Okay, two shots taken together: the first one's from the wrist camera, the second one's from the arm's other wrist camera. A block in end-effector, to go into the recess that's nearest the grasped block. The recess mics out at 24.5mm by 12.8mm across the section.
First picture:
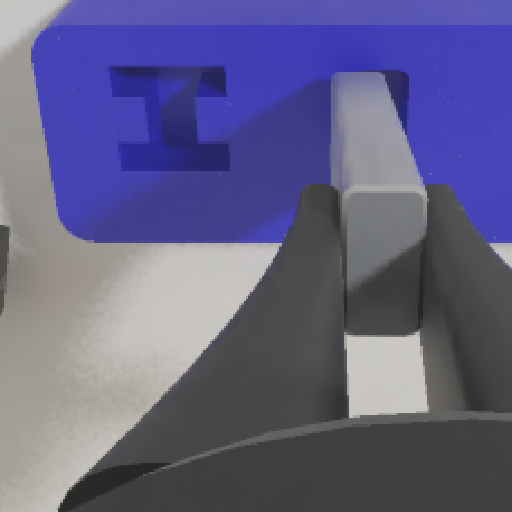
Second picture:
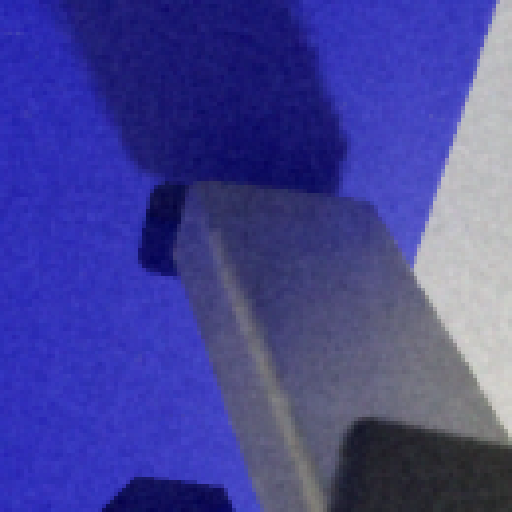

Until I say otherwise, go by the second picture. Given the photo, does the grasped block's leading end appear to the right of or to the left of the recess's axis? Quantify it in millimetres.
Right, 4.4 mm
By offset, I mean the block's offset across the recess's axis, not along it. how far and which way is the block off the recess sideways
4.4 mm right
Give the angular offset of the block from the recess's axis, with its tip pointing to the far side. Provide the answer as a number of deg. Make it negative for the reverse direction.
-3
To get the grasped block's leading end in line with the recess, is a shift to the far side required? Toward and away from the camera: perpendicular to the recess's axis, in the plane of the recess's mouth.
Yes
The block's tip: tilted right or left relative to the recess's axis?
Left
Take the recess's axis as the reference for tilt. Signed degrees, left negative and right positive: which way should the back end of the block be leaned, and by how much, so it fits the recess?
-8°
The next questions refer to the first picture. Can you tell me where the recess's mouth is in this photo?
(380, 119)
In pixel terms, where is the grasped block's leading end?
(356, 123)
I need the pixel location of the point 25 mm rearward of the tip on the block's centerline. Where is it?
(363, 158)
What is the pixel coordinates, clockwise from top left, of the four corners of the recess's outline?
(354, 70), (410, 70), (404, 166), (351, 166)
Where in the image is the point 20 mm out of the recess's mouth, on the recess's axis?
(386, 158)
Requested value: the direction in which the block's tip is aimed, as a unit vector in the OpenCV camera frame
[-0.01, -0.34, 0.94]
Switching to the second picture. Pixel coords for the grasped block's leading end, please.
(274, 231)
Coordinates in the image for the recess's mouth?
(239, 242)
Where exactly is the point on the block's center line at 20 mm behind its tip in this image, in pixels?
(314, 319)
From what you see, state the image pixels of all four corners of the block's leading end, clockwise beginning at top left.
(193, 181), (371, 202), (349, 278), (176, 260)
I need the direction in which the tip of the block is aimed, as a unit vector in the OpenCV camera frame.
[-0.24, -0.60, 0.76]
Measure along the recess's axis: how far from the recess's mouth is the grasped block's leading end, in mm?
7.5 mm
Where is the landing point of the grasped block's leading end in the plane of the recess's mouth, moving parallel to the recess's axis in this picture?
(269, 204)
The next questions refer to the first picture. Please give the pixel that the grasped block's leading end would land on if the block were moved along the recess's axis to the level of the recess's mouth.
(355, 109)
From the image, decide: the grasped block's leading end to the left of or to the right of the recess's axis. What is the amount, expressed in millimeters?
Left, 5.4 mm
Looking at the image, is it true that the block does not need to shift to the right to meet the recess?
No
